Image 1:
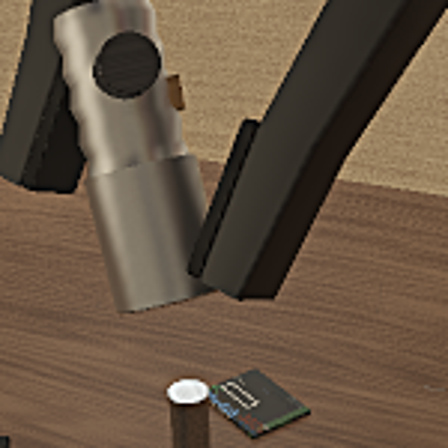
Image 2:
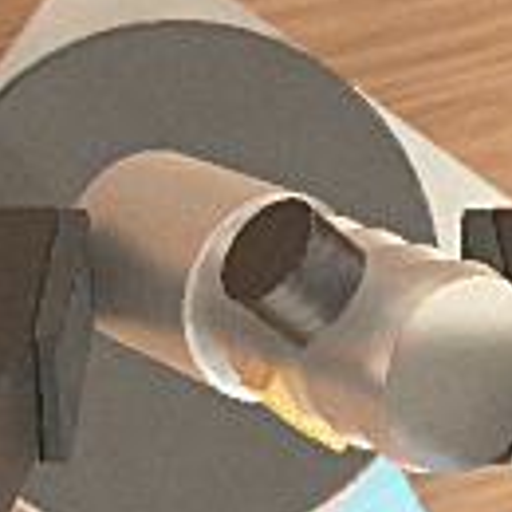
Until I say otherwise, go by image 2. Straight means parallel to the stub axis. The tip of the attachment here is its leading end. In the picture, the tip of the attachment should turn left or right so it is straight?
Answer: right
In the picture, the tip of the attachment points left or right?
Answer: left
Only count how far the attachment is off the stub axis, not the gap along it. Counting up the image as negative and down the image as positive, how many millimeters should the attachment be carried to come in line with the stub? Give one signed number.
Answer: +1.9 mm
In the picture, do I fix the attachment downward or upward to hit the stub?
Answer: Fix it downward in the picture.
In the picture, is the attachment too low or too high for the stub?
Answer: It's too high in the picture.
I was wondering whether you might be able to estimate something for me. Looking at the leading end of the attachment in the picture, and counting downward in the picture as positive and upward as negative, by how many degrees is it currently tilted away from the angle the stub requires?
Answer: -12°
